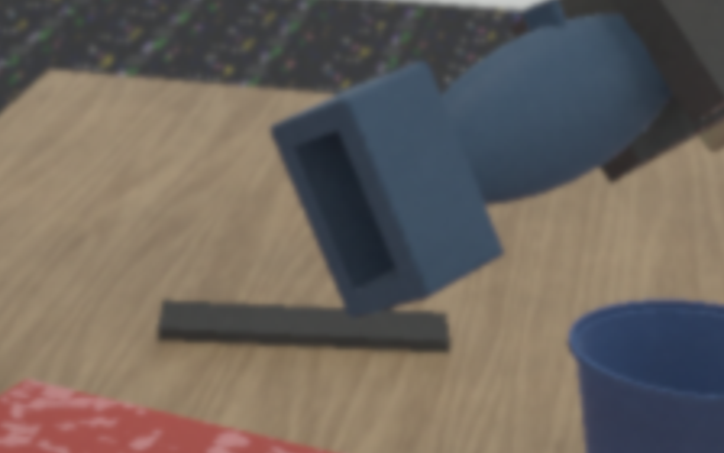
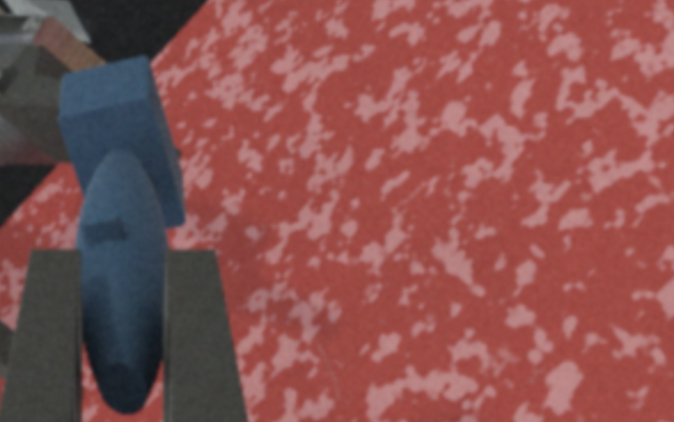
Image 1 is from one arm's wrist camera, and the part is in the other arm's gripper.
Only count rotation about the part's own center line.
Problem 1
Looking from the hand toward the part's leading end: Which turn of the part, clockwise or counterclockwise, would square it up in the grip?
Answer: clockwise
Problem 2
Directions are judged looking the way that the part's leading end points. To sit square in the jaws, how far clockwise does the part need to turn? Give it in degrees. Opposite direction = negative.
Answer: 15
